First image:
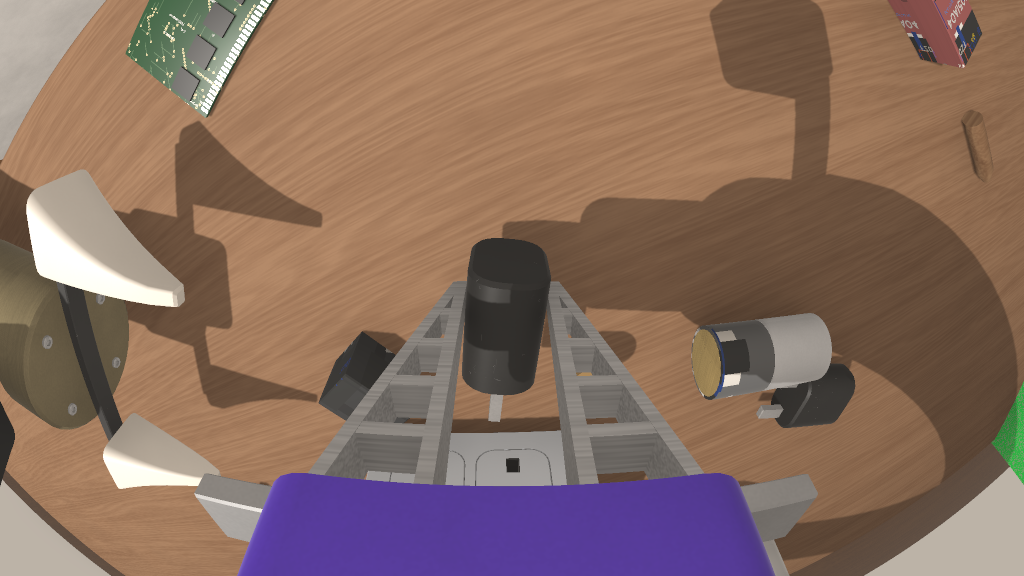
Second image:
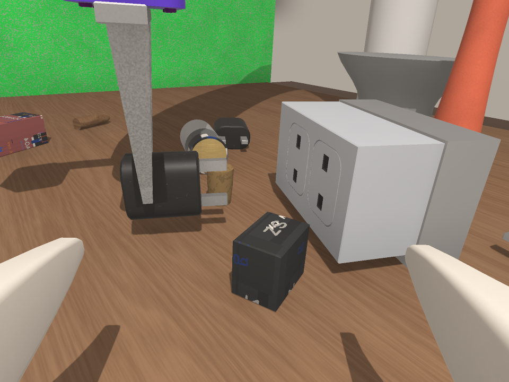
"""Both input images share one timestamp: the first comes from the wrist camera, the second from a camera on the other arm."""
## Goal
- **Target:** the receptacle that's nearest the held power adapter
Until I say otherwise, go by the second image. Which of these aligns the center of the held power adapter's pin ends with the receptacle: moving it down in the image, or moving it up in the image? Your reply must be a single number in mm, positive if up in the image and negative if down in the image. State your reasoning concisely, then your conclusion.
Tip at (227, 181), receptacle at (296, 159)
Gap along the axis ≈ 44.8 mm
Pushed straight in, it lands at (299, 177)
Its miss has a component of 18.7 px down in the image
Scale that way ≈ 1.63 px/mm
Offset = 18.7 / 1.63 = 11.5 mm
=> 11.5
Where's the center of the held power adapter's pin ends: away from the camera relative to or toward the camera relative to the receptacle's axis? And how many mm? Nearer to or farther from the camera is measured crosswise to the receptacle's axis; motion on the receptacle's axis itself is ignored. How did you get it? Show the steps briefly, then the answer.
The second image: tip at (227, 181), receptacle at (296, 159)
The first image: tip at (494, 395), receptacle at (514, 485)
Let g be the gap along the axis, d the offset away from the second image's camera, and s the offset downward in the second image
s ≈ 11.4 mm
In the second image it looks 40.3 mm out along the axis: 0.93 g + 0.37 d - 0.01 s = 40.3
In the first image it looks -7.8 mm across the axis (right is positive): 0.9 d - 0.43 s = -7.8
Solving: g = 44.7 mm, d = -3.2 mm
=> toward, 3.2 mm
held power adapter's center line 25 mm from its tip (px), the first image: (500, 340)
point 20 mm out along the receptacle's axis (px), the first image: (514, 456)
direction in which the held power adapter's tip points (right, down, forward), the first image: [-0.10, 0.89, 0.45]
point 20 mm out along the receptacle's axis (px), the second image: (265, 160)
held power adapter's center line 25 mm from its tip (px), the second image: (183, 184)
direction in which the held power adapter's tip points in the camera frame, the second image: [0.99, -0.06, 0.15]
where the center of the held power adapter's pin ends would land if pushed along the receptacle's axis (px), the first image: (496, 468)
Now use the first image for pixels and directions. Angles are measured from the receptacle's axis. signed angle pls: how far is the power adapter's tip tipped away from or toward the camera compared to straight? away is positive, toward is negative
-2°
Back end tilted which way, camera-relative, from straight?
Away from the camera.
